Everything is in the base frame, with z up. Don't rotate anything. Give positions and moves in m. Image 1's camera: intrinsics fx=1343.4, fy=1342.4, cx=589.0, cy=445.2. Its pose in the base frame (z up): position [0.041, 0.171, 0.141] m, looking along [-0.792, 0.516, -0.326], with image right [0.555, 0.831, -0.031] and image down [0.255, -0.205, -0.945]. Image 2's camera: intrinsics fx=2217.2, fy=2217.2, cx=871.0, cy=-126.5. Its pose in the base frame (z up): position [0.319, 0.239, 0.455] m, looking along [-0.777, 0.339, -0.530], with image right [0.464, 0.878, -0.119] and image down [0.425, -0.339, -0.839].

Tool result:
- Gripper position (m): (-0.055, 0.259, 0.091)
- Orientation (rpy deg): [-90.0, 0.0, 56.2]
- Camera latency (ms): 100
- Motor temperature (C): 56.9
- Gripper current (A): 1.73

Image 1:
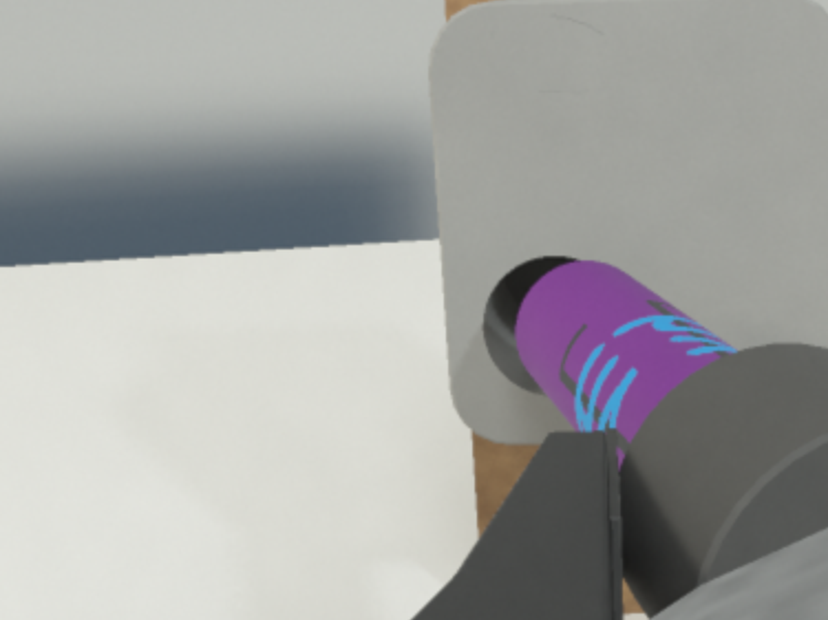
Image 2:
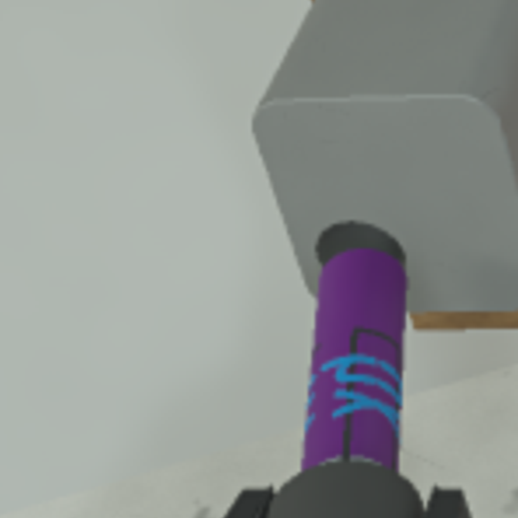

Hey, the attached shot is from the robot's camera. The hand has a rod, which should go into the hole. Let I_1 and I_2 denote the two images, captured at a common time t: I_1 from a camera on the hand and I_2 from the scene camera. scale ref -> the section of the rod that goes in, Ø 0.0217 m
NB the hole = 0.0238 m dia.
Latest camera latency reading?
100 ms
